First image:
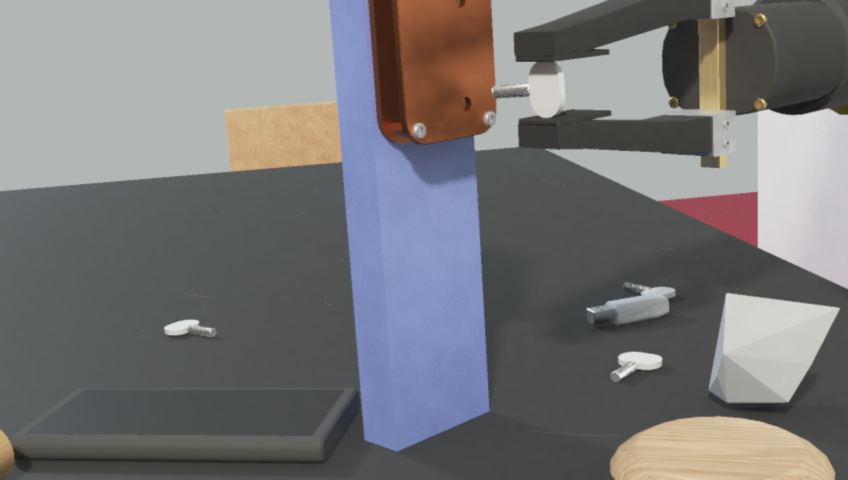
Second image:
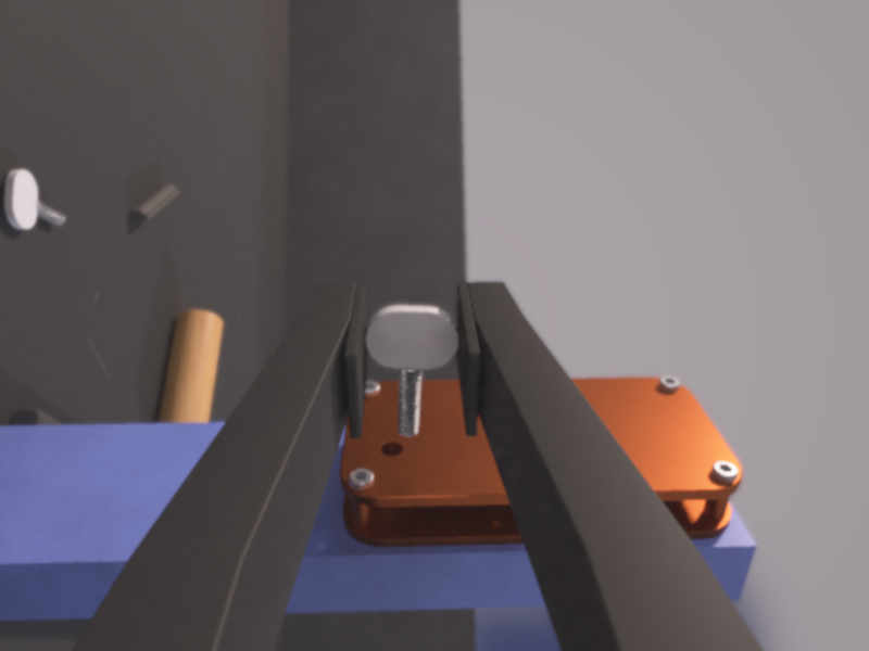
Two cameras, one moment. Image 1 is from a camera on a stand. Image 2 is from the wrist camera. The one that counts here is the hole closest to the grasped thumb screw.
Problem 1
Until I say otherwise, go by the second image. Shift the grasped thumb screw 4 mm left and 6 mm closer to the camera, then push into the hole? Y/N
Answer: No. That move goes the wrong way. Tilt the grasped thumb screw's rear end 3° left, pivoting on its tip. Move the grasped thumb screw 4 mm left and 6 mm farther from the camera. Then push it straight in.
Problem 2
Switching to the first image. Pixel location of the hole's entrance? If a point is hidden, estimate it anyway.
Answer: [466, 104]
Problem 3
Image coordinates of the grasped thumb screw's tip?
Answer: [495, 91]
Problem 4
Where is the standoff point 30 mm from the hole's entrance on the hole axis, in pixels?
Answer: [527, 105]
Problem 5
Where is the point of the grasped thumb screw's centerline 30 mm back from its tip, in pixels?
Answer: [558, 88]
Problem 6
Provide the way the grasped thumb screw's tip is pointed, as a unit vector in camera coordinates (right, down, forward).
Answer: [-0.69, -0.05, 0.73]
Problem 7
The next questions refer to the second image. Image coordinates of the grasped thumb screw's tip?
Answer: [407, 431]
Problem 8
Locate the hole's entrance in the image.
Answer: [391, 449]
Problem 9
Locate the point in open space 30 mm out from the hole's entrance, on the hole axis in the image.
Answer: [388, 343]
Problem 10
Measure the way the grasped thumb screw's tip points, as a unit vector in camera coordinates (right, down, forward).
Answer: [-0.06, 0.88, 0.46]
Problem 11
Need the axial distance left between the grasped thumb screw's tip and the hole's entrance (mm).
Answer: 10 mm
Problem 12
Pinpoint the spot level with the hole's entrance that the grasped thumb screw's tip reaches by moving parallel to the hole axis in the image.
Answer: [408, 464]
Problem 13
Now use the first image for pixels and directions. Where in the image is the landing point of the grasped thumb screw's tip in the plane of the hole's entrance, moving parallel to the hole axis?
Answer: [476, 91]
